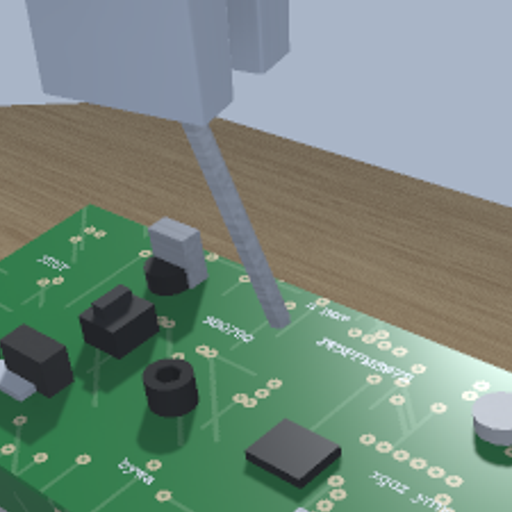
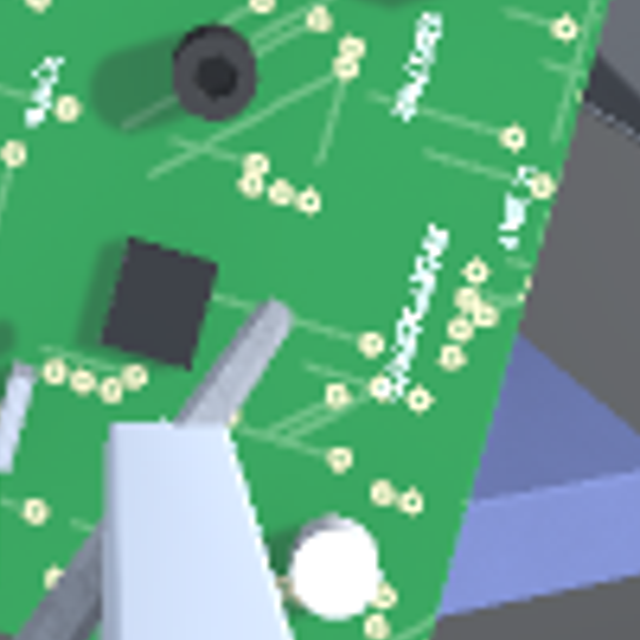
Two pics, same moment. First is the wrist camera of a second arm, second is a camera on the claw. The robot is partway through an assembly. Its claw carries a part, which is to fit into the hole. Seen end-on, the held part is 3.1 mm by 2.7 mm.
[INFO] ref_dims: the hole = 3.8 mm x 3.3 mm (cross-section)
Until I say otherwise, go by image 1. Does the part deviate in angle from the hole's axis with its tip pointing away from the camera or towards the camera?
away
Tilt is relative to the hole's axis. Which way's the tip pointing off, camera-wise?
Away from the camera.
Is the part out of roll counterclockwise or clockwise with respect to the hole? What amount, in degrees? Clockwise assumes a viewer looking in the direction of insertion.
Hard to tell from this view: somewhere between 19.0 degrees clockwise and 20.0 degrees counterclockwise. A closer look or another angle would help.
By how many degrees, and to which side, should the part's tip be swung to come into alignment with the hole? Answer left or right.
10.0 degrees, left
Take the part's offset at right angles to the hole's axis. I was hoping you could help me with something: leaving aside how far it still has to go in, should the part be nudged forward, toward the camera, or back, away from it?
back
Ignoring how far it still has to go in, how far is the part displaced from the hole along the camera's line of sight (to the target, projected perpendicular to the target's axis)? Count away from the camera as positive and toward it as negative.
-5.2 mm
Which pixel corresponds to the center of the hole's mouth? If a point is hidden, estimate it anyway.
(167, 373)
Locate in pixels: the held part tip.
(280, 321)
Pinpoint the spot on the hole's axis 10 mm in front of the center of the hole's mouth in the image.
(155, 315)
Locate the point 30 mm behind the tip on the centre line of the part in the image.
(211, 161)
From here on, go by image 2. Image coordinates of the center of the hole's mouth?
(215, 78)
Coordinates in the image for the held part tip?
(273, 317)
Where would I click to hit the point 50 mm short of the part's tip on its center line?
(73, 607)
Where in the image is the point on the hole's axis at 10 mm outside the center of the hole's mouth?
(216, 109)
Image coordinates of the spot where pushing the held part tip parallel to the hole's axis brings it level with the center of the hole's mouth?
(268, 275)
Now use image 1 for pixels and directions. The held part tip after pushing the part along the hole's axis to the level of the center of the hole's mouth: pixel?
(290, 379)
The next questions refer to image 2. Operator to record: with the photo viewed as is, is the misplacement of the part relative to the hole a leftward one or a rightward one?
Rightward
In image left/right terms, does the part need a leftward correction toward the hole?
Yes
